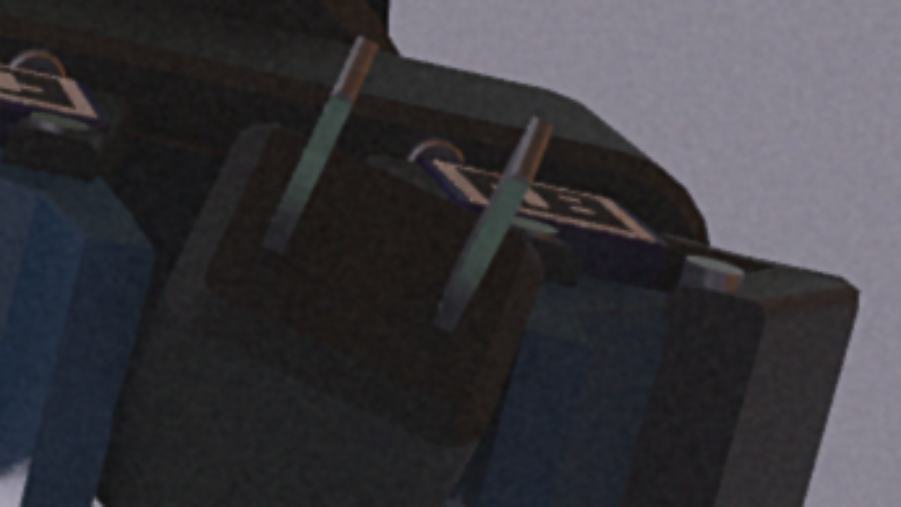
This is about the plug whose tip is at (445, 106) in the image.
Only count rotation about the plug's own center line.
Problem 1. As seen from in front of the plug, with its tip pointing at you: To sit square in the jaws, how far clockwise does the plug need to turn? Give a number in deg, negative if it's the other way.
-17
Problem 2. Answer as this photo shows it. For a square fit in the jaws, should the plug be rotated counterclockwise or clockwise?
Counterclockwise
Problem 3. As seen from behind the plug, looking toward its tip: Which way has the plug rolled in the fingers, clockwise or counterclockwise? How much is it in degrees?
17° counterclockwise
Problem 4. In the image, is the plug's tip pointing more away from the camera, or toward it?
Toward
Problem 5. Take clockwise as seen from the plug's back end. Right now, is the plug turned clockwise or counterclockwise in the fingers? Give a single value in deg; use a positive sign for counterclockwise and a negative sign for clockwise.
17
